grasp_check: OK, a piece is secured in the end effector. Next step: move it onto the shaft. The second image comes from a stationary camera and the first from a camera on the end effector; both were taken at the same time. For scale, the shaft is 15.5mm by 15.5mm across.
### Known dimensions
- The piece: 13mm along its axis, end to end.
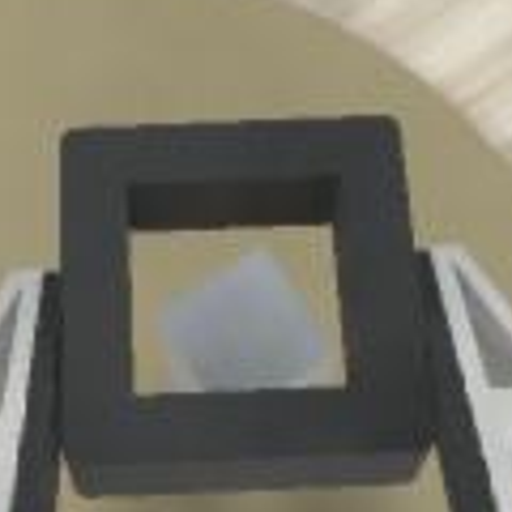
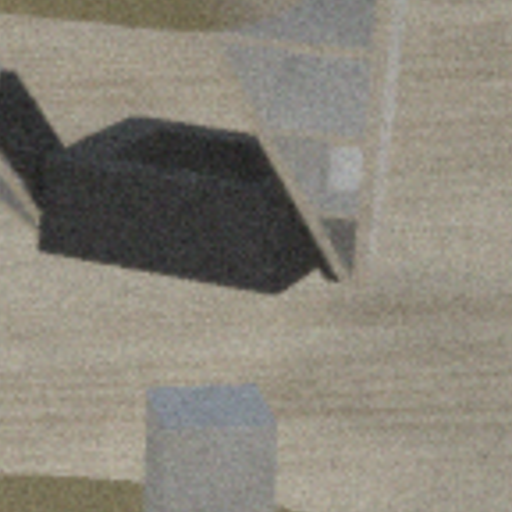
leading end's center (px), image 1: (236, 325)
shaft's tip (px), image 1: (245, 333)
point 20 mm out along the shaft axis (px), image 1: (243, 290)
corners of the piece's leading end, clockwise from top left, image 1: (68, 180), (385, 167), (421, 484), (71, 499)
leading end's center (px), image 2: (197, 247)
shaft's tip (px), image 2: (211, 406)
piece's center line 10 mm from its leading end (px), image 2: (205, 175)
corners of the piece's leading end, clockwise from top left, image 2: (32, 251), (124, 202), (357, 244), (278, 297)
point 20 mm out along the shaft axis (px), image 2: (215, 268)
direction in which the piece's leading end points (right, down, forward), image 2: [-0.06, 0.95, 0.31]
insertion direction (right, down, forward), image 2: [0.03, 0.93, 0.37]
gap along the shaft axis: 24.3 mm
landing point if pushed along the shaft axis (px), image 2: (193, 416)
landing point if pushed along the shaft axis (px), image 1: (239, 373)
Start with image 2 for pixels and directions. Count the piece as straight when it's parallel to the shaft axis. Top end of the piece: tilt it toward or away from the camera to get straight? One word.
toward
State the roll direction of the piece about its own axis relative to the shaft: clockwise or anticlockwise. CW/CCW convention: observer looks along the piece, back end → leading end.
clockwise
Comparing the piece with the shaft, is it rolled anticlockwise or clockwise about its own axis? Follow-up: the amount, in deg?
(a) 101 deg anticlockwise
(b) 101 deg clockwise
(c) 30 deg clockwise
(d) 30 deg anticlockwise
c
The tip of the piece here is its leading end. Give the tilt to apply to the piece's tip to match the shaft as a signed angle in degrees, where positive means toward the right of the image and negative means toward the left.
+4°
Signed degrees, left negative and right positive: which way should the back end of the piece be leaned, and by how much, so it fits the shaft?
-4°
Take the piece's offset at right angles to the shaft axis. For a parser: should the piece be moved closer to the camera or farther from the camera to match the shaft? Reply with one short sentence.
It should be moved farther from the camera.
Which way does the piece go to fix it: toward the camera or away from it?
Away from the camera, 4.1 mm.
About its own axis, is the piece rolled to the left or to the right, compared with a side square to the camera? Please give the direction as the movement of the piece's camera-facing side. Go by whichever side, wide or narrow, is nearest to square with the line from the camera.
left
